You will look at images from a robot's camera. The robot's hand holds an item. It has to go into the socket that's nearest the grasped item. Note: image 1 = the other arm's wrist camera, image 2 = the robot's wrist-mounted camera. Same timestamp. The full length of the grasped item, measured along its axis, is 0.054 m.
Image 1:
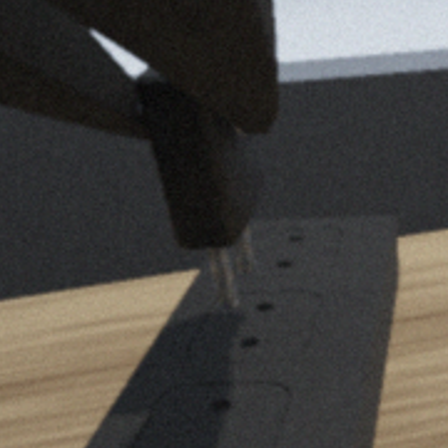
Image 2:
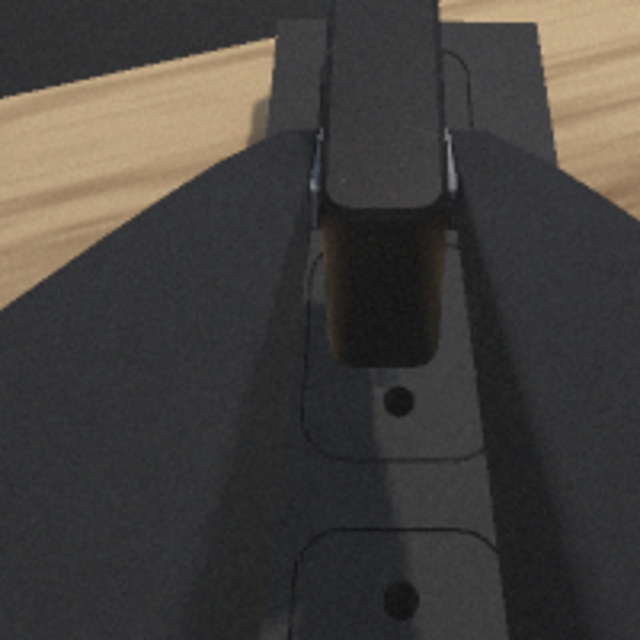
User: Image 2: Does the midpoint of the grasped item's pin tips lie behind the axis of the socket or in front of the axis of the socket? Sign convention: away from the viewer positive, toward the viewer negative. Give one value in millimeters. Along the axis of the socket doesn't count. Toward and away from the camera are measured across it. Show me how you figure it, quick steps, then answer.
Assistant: Image 2: tip at (384, 314), socket at (398, 343)
Image 1: tip at (239, 287), socket at (257, 324)
Let g be the gap along the axis, d the offset away from image 2's camera, and s the offset to the right in image 2
s ≈ -2.5 mm
In image 2 it looks 4.0 mm out along the axis: 0.47 g + 0.88 d + 0.01 s = 4.0
In image 1 it looks 9.6 mm out along the axis: 0.89 g + 0.43 d - 0.16 s = 9.6
Solving: g = 11.0 mm, d = -1.3 mm
Final answer: -1.3
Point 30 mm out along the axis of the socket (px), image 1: (237, 211)
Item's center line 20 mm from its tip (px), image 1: (222, 210)
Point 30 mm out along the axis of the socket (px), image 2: (405, 237)
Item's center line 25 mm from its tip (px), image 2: (384, 224)
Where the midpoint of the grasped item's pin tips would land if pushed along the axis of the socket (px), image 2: (382, 349)
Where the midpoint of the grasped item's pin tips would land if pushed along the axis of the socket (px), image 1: (246, 326)
